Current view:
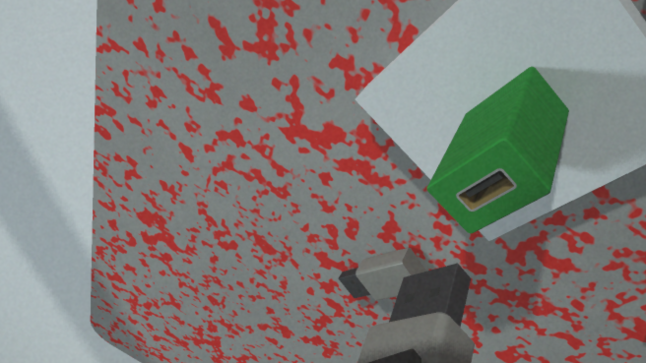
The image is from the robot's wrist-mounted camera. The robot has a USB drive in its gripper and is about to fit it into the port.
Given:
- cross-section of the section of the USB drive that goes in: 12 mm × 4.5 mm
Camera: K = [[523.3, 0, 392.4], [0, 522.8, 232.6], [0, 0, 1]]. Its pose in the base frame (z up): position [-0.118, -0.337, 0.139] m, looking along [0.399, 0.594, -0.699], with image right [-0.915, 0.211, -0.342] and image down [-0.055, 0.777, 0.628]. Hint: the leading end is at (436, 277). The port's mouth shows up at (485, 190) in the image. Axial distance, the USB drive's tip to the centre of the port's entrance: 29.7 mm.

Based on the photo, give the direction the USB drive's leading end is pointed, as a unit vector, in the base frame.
[0.06, -0.12, -0.99]

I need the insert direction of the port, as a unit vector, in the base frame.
[0.00, 0.00, -1.00]

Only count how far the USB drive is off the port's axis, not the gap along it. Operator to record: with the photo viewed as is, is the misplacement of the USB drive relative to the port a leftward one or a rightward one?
Leftward

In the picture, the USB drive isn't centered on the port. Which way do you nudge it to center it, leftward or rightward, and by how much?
Rightward, 2.6 mm

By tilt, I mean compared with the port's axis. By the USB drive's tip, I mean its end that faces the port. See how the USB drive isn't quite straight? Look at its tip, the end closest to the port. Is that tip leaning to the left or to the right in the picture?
Left

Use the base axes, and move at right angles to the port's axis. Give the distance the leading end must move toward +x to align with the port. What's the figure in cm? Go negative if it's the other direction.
-0.20

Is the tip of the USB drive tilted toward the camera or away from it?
toward

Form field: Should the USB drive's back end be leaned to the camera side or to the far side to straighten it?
The back end should be leaned 5° to the camera side.

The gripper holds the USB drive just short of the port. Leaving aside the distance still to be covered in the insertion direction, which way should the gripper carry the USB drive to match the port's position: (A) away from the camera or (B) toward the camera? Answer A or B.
A

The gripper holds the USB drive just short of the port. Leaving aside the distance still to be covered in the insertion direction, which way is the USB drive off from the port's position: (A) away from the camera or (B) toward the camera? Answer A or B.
B

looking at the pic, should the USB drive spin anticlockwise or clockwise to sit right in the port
anticlockwise

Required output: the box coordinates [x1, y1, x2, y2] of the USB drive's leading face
[402, 261, 471, 291]

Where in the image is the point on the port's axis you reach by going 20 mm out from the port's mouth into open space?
(462, 250)

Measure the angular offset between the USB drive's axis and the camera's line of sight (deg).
53°

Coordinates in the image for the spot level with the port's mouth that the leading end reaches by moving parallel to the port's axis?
(475, 183)

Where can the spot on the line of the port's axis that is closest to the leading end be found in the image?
(448, 286)
